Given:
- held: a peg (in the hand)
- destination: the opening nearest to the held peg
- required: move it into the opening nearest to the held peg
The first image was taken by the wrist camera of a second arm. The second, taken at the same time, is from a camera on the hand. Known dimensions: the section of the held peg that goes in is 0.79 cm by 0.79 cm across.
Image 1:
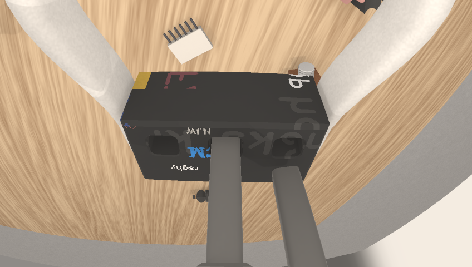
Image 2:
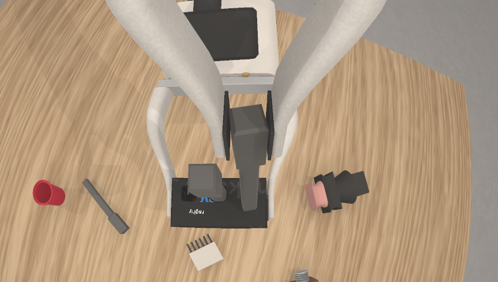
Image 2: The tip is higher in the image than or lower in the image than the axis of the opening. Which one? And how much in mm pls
Lower, 6.4 mm
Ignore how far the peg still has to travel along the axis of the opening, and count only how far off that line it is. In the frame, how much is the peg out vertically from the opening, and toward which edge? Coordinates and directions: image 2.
6.4 mm, toward the bottom edge
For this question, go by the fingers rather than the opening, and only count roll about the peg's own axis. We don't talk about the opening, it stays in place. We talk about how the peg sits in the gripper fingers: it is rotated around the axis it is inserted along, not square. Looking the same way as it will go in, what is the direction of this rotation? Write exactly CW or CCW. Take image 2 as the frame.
CCW
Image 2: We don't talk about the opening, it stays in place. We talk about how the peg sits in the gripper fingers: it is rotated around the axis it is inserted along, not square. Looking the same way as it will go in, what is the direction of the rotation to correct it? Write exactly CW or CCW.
CW
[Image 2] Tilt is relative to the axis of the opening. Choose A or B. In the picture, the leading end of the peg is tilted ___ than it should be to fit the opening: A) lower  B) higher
A
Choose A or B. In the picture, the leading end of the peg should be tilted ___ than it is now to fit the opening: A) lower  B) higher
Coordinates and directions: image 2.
B
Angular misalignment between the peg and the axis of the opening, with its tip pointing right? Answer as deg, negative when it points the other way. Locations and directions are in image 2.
0
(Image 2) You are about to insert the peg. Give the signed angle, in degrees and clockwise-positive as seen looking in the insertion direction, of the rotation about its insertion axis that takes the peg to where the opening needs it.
+10°
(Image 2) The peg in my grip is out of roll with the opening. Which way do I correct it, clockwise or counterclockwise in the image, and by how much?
Clockwise, by 10°.
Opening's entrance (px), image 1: (287, 148)
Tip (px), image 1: (285, 176)
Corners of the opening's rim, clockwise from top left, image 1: (275, 138), (306, 139), (299, 157), (270, 157)
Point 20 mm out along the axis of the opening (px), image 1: (297, 212)
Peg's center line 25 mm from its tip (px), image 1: (303, 249)
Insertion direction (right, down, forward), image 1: [-0.01, -0.75, 0.66]
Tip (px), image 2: (248, 203)
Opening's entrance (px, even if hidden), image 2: (249, 193)
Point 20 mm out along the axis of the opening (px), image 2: (248, 189)
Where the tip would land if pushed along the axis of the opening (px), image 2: (249, 204)
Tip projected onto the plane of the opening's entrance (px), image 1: (283, 161)
